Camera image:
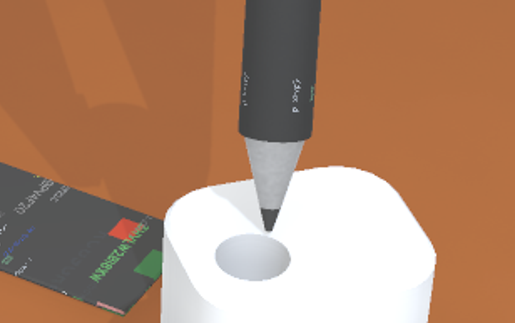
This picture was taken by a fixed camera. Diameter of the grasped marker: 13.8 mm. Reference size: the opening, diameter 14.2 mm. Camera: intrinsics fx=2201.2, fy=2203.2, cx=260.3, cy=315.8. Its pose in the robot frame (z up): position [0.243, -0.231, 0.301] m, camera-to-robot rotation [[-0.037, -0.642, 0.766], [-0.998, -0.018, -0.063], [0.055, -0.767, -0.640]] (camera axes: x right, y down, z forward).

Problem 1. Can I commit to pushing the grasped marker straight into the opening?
No. Tilt the grasped marker's back end 20° closer to the camera, pivoting on its leading end. Shift the grasped marker 3 mm left and 7 mm closer to the camera. Then slide it straight in.
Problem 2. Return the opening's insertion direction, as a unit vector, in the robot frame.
[0.00, 0.00, -1.00]
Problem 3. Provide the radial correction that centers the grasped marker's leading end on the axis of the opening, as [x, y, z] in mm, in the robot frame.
[-6.8, 3.2, 0.0]
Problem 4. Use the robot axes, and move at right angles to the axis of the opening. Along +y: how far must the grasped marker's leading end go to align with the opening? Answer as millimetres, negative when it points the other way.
3
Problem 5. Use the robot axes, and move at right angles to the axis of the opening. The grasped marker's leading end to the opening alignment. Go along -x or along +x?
-x
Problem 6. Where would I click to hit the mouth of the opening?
(252, 257)
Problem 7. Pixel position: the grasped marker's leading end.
(268, 230)
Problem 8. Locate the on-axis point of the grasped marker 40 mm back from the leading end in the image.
(282, 21)
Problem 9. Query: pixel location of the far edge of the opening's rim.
(254, 233)
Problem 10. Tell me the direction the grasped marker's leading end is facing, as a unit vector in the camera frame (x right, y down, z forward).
[-0.06, 0.94, 0.34]
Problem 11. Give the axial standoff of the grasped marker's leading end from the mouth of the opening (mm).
1 mm
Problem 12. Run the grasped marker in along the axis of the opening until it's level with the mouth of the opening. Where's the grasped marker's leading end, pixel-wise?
(268, 235)
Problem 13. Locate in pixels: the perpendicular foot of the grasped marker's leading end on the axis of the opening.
(253, 252)
